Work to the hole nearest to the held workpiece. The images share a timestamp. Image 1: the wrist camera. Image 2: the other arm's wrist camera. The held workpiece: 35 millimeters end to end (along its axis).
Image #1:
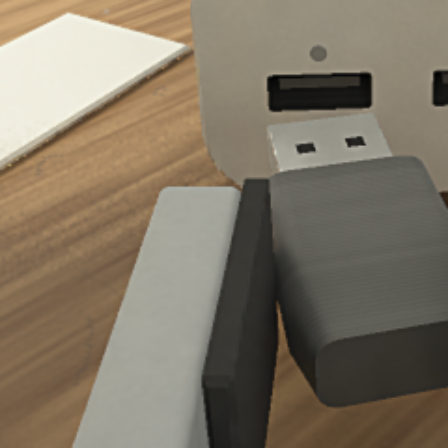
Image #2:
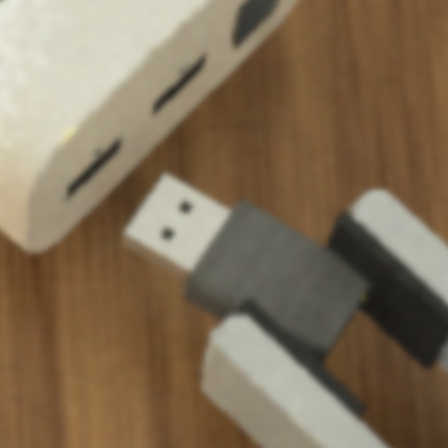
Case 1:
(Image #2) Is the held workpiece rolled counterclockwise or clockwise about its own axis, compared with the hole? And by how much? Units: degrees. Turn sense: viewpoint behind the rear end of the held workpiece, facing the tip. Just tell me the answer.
0°
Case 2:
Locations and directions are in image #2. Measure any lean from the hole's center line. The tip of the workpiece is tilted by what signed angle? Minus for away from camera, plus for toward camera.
+4°
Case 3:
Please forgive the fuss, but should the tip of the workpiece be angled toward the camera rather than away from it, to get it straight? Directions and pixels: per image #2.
No
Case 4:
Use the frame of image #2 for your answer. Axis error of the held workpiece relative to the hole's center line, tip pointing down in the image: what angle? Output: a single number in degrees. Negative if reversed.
9
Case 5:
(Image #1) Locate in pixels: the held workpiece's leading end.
(321, 135)
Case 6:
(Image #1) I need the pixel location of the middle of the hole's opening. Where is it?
(319, 92)
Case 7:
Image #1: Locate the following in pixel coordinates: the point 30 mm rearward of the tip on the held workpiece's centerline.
(387, 317)
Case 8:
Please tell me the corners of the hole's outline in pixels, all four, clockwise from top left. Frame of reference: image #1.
(266, 75), (371, 71), (372, 108), (268, 111)
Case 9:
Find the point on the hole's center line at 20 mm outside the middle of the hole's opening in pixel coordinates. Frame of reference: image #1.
(322, 188)
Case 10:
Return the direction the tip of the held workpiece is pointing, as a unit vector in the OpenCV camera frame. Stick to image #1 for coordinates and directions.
[-0.24, -0.45, 0.86]
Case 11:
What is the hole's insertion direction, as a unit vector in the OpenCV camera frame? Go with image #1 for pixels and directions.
[-0.07, -0.46, 0.89]
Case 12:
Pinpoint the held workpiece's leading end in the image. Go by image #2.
(143, 208)
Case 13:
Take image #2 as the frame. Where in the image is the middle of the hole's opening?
(94, 168)
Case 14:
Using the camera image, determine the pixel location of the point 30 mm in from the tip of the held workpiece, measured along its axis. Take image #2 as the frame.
(314, 308)
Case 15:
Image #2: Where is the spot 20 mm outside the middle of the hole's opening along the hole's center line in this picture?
(193, 250)
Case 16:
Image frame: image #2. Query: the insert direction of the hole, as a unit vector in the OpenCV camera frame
[-0.74, -0.63, 0.21]
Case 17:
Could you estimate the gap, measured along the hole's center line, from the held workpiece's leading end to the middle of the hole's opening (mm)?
10 mm
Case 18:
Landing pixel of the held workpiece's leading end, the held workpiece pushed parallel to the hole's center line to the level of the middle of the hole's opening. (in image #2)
(94, 168)
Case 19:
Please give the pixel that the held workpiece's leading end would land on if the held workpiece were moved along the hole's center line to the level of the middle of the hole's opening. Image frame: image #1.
(319, 91)
